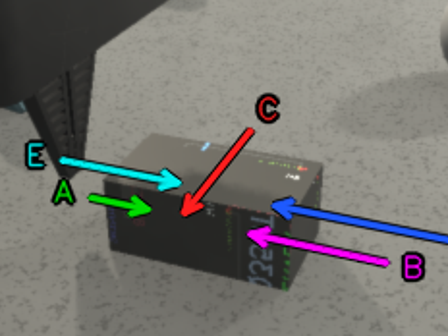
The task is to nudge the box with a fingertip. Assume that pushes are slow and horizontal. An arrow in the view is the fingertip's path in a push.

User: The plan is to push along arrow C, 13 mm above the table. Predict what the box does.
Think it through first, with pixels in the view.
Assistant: The push goes from [250, 131] to [184, 212].
In the view, it goes mostly down.
The center of mass is at [215, 207].
The push's line passes left of the center of mass.
Pushing down, left of the center of mass, turns it counterclockwise.
Answer: It slides, and turns counterclockwise by about 35° (seen from above).
